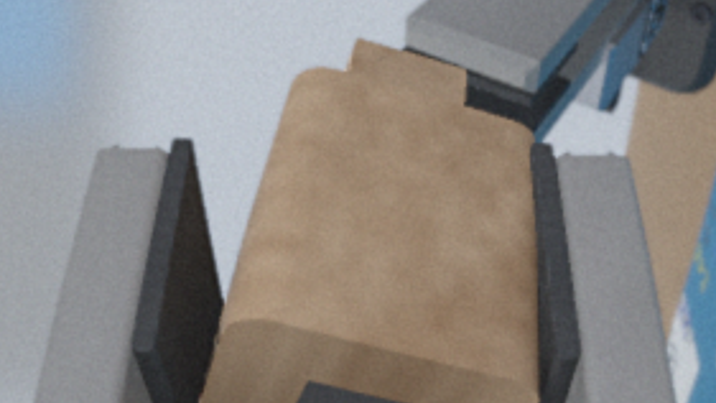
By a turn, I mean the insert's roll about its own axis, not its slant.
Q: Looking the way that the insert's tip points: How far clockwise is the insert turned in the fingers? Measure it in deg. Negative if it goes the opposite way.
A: 16
